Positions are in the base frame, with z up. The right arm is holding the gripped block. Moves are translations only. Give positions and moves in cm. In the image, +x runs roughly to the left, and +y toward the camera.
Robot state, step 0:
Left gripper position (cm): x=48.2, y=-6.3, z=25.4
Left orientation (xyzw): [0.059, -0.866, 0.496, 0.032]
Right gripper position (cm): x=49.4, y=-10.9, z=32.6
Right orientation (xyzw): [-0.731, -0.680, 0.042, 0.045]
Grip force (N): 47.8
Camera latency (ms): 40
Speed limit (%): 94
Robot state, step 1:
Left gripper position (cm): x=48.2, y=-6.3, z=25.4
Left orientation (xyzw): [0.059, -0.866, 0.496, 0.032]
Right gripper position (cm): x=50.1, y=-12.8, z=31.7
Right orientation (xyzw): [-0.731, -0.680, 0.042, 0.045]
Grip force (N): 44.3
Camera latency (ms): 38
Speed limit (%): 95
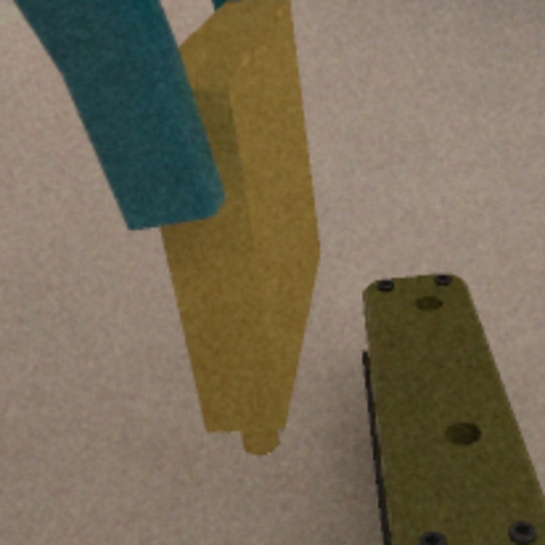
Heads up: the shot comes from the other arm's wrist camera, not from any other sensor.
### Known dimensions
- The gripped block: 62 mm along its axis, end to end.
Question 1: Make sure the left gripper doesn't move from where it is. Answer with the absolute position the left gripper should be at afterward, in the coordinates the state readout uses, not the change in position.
x=48.2, y=-6.3, z=25.4
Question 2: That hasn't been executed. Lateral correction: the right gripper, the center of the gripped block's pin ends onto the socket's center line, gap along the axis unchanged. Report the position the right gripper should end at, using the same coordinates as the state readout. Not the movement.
x=46.9, y=-13.0, z=31.7
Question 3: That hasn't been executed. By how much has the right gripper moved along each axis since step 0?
x=0.7, y=-1.9, z=-0.9
